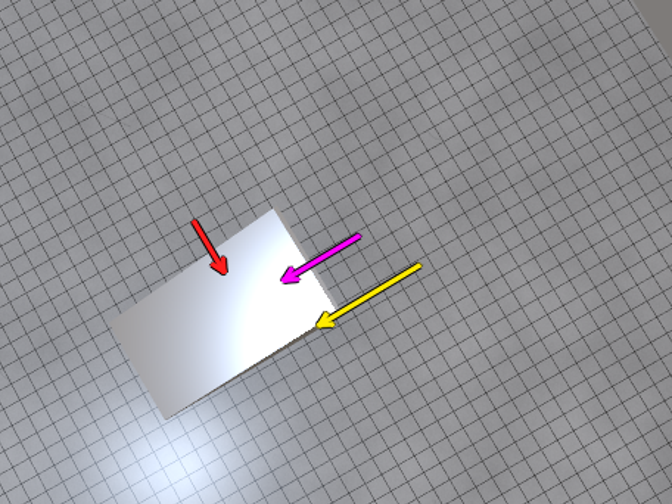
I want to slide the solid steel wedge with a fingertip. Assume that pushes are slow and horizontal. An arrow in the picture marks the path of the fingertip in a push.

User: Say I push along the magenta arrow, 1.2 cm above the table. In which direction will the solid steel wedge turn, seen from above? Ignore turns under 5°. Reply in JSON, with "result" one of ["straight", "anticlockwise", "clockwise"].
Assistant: {"result": "straight"}

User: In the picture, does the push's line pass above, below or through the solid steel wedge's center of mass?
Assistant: Through it

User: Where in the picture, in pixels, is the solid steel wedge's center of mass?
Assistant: (244, 304)

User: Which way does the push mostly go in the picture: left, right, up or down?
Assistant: left

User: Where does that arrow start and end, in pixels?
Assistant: From (358, 236) to (284, 280)
